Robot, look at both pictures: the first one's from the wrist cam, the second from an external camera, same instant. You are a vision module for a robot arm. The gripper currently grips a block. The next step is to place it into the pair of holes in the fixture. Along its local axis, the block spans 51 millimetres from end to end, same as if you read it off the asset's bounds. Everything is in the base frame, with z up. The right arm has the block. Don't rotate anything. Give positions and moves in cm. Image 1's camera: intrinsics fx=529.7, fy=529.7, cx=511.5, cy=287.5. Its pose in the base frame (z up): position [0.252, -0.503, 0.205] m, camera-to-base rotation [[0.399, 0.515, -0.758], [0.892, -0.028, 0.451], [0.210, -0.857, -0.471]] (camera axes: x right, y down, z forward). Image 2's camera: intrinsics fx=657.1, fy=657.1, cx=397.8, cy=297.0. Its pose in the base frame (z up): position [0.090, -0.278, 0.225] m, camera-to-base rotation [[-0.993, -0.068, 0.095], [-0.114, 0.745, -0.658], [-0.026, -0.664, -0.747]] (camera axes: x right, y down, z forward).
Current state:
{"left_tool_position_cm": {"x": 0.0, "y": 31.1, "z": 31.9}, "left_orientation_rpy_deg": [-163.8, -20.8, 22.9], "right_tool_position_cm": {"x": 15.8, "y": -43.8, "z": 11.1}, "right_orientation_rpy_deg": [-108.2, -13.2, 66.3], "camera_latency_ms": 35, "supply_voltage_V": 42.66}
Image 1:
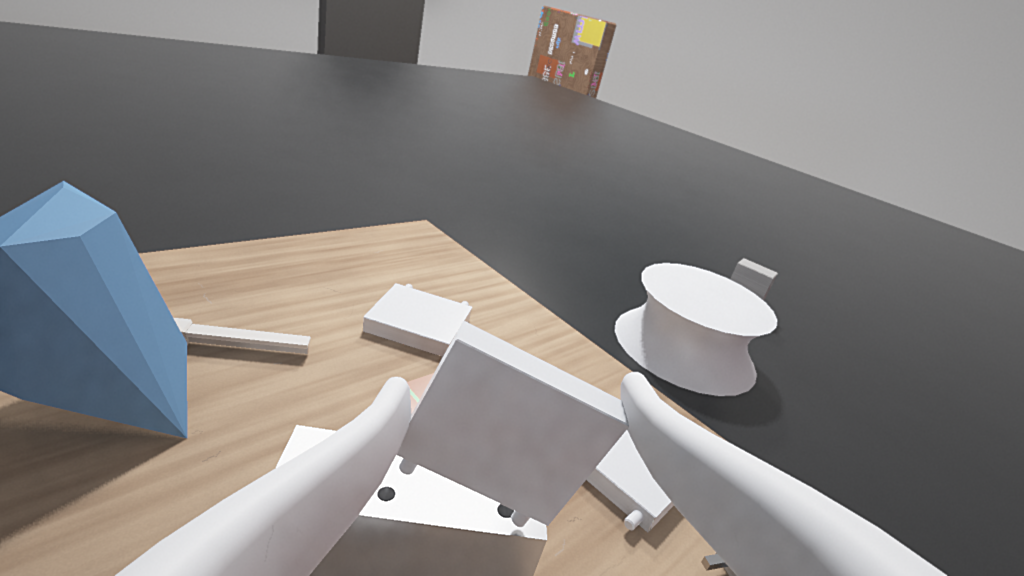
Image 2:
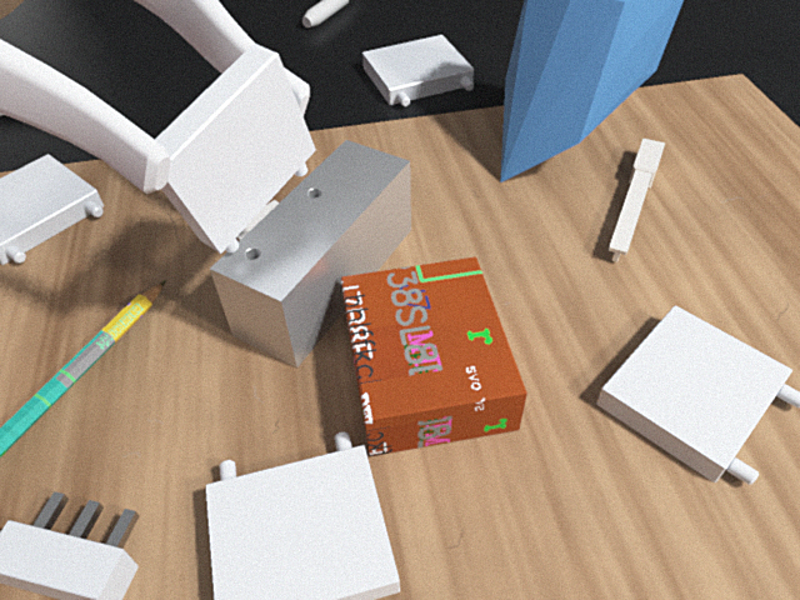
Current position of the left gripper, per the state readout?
{"x": 0.0, "y": 31.1, "z": 31.9}

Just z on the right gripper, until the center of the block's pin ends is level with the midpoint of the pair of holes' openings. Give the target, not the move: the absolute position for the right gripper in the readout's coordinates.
{"x": 15.8, "y": -43.8, "z": 10.3}

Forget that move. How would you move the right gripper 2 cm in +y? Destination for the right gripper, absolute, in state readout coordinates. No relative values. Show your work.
Now at {"x": 15.8, "y": -43.8, "z": 11.1}
Move by {"x": 0.0, "y": 2.0, "z": 0.0}
x: 15.8 + 0.0 = 15.8
y: -43.8 + 2.0 = -41.8
z: 11.1 + 0.0 = 11.1
=> {"x": 15.8, "y": -41.8, "z": 11.1}
